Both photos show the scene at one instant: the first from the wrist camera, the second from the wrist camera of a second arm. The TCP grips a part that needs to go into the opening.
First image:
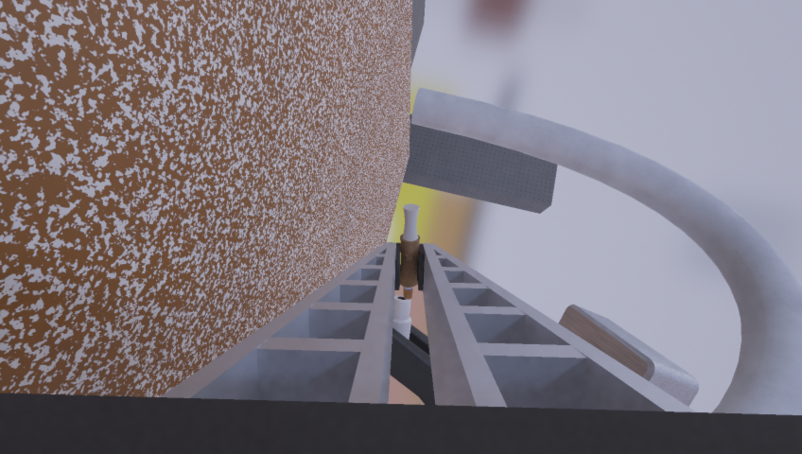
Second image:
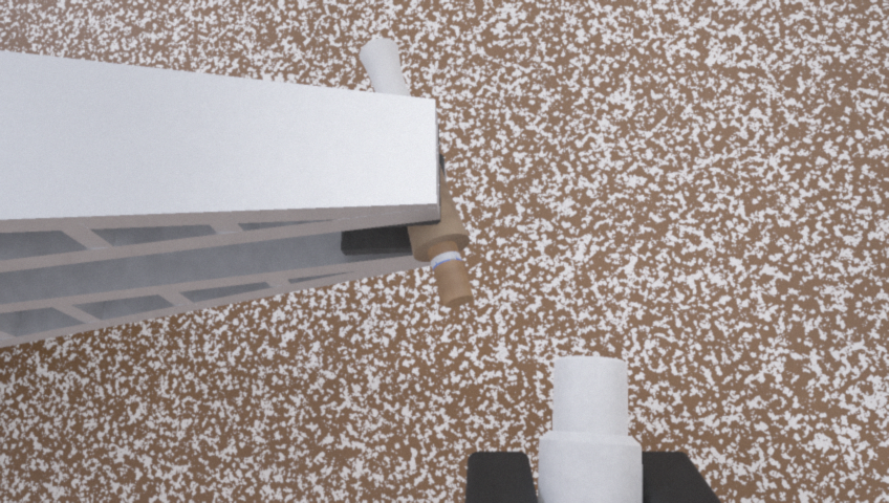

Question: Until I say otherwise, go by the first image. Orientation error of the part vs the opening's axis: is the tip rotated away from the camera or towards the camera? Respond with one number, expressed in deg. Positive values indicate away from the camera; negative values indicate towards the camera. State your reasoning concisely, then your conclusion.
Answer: If it were straight, the part would be seen about 73° from end-on
It's seen about 52° from end-on
Its rear end leans 73 - 52 = 21° towards the camera, so its tip points away from the camera
Final answer: 21

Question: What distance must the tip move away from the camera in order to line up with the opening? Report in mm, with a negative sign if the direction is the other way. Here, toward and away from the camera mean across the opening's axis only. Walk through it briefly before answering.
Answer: The first image: tip at [407, 296], opening at [402, 298]
The second image: tip at [459, 301], opening at [590, 360]
Let g be the gap along the axis, d the offset away from the first image's camera, and s the offset to the right in the first image
s ≈ 2.4 mm
In the first image it looks 0.9 mm out along the axis: 0.95 g + 0.3 d = 0.9
In the second image it looks -16.0 mm across the axis (right is positive): 1.0 d + 0.07 s = -16.0
Solving: g = 6.1 mm, d = -16.2 mm
Final answer: 16.2

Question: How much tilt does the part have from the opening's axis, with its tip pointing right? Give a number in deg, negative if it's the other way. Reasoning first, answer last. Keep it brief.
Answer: Tip at [407, 296]
30 mm back along its center line: [410, 232]
If it were straight, that would be at [417, 225]
The difference has a component of 6.4 px left
At about 2.56 px/mm, that's 6.4 / 2.56 = 2.5 mm
Its rear end leans asin(2.5 / 30) = 5° that way, so its tip points right
Final answer: 5

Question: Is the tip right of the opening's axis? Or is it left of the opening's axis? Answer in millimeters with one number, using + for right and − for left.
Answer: 2.4
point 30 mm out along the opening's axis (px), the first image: [410, 234]
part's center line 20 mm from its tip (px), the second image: [416, 168]
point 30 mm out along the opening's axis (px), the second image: [592, 135]
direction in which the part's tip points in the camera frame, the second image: [0.28, 0.88, -0.38]
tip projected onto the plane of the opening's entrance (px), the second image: [456, 350]
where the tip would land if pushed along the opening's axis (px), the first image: [405, 310]

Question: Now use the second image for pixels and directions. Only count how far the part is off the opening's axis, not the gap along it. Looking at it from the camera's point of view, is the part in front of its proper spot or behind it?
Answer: front

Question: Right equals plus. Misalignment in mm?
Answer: -16.2 mm
